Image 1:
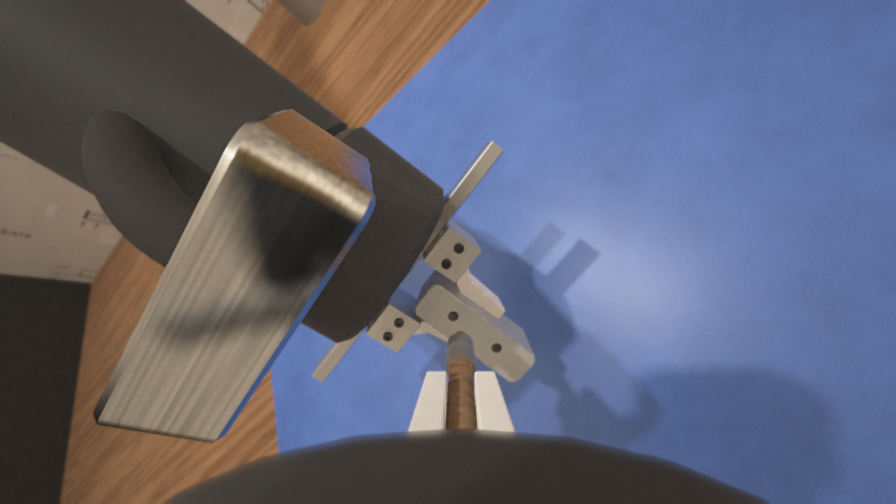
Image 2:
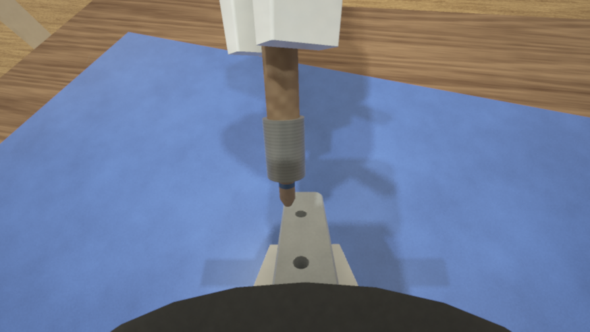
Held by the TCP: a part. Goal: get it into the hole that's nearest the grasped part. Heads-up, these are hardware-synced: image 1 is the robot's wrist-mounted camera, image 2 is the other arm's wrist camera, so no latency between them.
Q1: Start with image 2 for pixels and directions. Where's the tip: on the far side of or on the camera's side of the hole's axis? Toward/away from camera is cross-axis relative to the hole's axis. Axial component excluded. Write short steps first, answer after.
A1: Image 2: tip at [287, 204], hole at [301, 262]
Image 1: tip at [460, 333], hole at [453, 316]
Let g be the gap along the axis, d the offset away from image 2's camera, and s the offset to the right in image 2
s ≈ -2.7 mm
In image 2 it looks 12.8 mm out along the axis: 0.7 g + 0.72 d + 0.02 s = 12.8
In image 1 it looks 2.6 mm across the axis (right is positive): 0.84 d - 0.54 s = 2.6
Solving: g = 17.0 mm, d = 1.4 mm
Answer: far side
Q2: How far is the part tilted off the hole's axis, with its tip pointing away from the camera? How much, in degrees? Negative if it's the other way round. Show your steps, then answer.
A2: If it were straight, the part would be seen about 58° from end-on
It's seen about 58° from end-on
Its rear end leans 58 - 58 = 0°
Answer: 0
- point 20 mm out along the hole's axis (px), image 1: [452, 340]
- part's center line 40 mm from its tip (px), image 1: [461, 415]
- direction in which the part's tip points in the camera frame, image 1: [0.03, -0.23, 0.97]
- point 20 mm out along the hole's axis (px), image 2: [299, 196]
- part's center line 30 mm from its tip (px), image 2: [280, 70]
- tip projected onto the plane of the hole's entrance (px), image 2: [290, 258]
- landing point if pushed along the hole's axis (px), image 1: [459, 313]
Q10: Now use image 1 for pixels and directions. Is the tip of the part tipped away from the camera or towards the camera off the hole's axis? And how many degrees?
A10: 0°
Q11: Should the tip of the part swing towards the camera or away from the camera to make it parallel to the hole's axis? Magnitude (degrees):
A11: 0°
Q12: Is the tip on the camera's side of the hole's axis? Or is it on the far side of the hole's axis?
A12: camera's side
